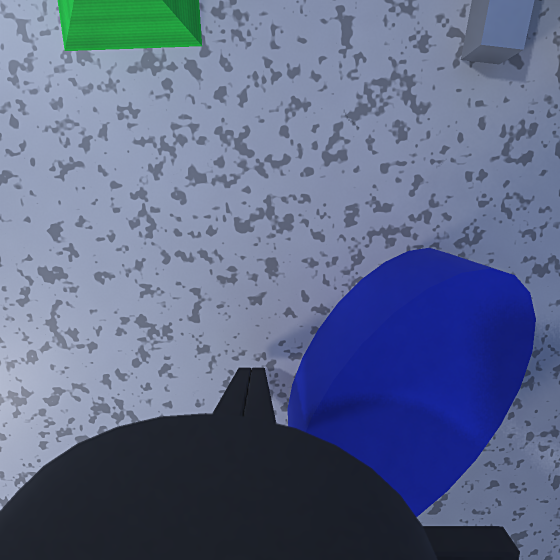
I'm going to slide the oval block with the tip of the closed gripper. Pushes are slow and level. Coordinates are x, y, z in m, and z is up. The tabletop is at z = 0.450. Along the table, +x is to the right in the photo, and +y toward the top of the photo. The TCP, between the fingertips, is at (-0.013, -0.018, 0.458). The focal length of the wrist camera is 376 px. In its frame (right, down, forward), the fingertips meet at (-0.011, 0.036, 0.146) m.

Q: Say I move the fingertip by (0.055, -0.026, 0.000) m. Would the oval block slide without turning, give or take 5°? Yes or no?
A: No
